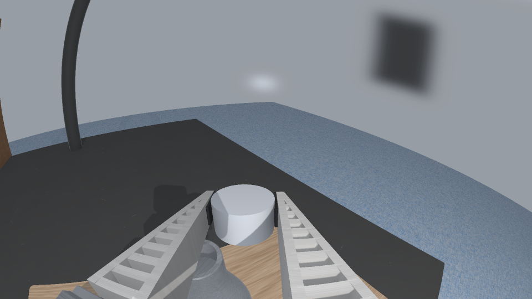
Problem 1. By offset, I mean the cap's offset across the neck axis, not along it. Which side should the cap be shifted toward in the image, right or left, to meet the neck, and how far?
Left, 26.9 mm
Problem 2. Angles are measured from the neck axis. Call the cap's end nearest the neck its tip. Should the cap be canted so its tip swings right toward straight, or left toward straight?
Right
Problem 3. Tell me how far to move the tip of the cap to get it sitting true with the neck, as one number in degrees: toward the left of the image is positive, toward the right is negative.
-2.9°
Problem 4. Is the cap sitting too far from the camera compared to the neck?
Yes
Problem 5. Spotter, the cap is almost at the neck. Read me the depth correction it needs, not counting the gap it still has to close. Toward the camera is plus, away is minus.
+11.6 mm
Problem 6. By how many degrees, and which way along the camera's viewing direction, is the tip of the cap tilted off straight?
3.6° toward the camera
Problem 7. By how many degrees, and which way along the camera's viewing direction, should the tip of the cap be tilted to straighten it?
3.6° away from the camera
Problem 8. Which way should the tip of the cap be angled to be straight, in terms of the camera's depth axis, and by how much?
Away from the camera, 3.6°
